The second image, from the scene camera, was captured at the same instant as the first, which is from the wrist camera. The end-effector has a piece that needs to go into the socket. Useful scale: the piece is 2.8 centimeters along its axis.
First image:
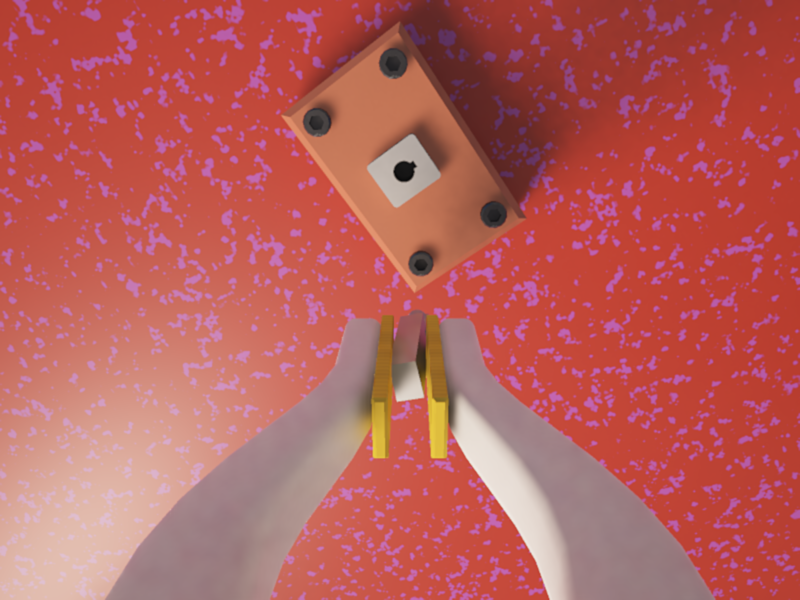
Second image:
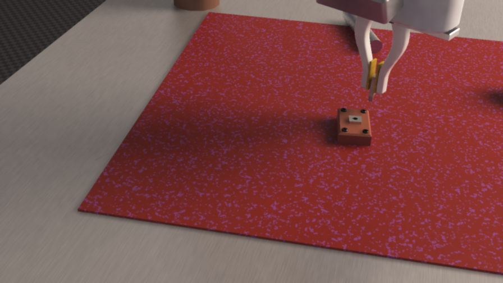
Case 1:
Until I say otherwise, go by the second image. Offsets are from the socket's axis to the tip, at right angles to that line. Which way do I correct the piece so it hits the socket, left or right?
left
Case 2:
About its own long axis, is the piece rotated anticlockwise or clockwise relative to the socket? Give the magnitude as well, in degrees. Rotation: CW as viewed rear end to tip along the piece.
Clockwise, 23°
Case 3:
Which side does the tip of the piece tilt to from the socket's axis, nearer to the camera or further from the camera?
Further
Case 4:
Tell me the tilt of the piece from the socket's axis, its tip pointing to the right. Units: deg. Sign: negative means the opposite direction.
-4
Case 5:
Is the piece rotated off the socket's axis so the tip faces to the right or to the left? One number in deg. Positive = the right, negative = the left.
-4
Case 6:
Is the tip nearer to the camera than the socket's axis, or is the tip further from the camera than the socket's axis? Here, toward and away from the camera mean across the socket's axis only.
Further
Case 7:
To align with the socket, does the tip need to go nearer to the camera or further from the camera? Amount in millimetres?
Nearer, 27.3 mm
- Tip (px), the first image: (417, 316)
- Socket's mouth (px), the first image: (403, 171)
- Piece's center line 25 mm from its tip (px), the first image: (407, 373)
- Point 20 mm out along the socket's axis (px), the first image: (402, 188)
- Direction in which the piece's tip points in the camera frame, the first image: [0.08, -0.34, 0.94]
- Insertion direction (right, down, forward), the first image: [0.00, -0.35, 0.94]
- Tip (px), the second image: (370, 101)
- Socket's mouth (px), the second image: (355, 118)
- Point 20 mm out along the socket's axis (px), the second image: (357, 99)
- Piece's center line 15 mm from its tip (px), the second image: (373, 87)
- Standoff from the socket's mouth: 5.6 mm
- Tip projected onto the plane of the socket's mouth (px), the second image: (369, 106)
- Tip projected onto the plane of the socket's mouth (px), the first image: (417, 306)
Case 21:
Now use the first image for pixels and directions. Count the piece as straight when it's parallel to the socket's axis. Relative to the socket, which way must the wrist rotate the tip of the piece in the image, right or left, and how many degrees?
Left, 5 degrees
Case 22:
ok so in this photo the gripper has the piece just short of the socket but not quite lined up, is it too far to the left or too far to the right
too far to the right
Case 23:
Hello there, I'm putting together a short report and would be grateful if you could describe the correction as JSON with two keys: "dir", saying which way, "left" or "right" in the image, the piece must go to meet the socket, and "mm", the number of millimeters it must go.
{"dir": "left", "mm": 2.6}
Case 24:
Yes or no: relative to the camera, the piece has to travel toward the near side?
Yes
